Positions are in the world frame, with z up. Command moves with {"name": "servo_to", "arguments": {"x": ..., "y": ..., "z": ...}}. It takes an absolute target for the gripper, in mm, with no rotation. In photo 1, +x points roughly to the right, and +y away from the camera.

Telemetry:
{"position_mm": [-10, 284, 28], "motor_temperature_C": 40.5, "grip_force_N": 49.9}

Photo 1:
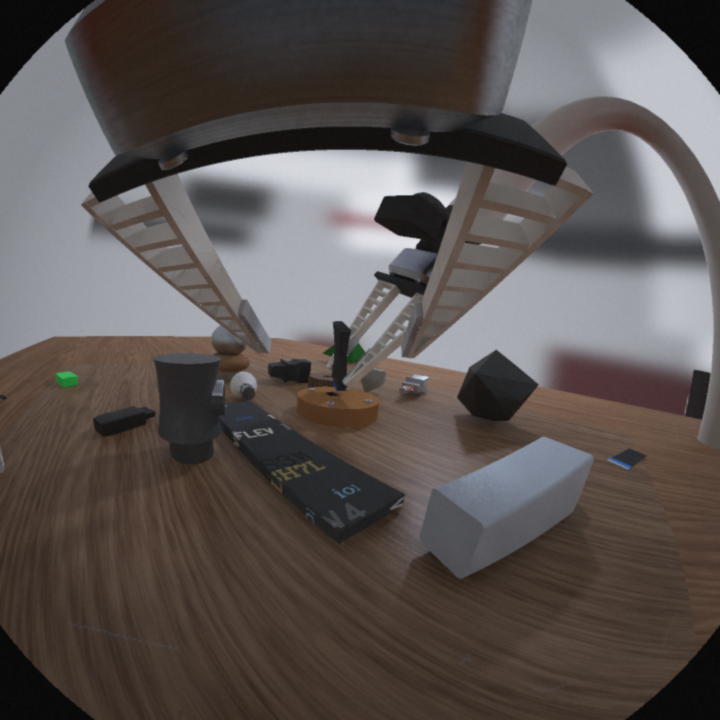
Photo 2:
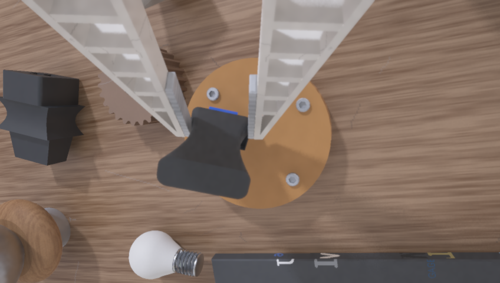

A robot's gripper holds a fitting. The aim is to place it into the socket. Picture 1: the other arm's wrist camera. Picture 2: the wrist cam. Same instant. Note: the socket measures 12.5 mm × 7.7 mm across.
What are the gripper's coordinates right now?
[-10, 284, 28]
